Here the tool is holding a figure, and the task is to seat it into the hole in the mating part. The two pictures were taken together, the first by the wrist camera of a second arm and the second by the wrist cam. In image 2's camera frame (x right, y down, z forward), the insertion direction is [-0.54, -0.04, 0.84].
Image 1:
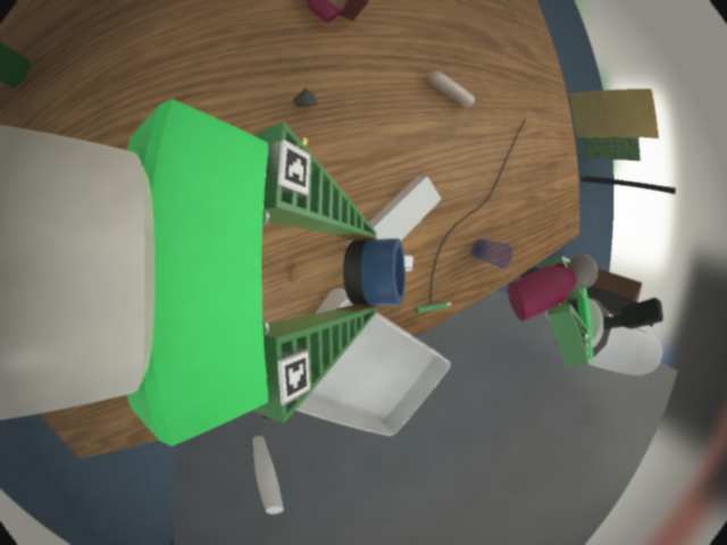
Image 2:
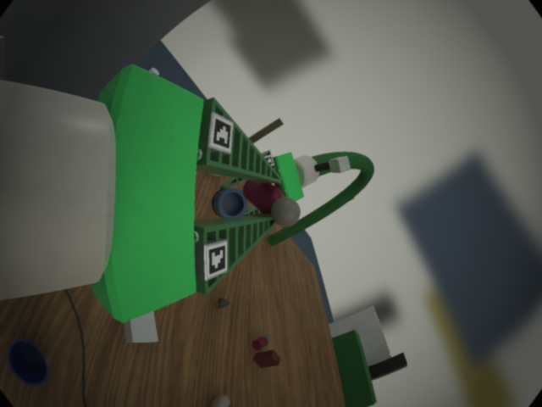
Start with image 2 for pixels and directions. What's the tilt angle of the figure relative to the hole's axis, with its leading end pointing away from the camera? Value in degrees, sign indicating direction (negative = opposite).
-1.0
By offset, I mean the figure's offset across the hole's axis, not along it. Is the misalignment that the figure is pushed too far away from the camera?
No
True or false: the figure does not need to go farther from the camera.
False
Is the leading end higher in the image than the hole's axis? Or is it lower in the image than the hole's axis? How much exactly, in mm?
18 mm higher
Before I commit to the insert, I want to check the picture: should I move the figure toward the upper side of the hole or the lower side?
Move it toward the lower side in the picture.
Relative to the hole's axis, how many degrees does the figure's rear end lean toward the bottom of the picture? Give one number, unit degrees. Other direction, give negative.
20.4
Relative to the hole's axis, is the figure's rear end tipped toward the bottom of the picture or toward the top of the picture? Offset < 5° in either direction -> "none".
Down
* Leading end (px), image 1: (515, 302)
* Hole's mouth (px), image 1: (400, 271)
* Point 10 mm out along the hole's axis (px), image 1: (416, 271)
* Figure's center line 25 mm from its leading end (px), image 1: (549, 287)
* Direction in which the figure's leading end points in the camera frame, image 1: [-0.92, 0.35, 0.17]
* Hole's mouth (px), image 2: (233, 204)
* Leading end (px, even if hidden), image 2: (254, 188)
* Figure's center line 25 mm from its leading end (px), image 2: (267, 198)
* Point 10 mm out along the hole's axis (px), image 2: (236, 204)
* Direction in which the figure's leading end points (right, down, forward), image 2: [-0.51, -0.39, 0.77]
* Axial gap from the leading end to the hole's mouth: 71 mm
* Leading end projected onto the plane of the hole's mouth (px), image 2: (228, 189)
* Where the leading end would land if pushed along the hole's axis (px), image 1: (400, 303)
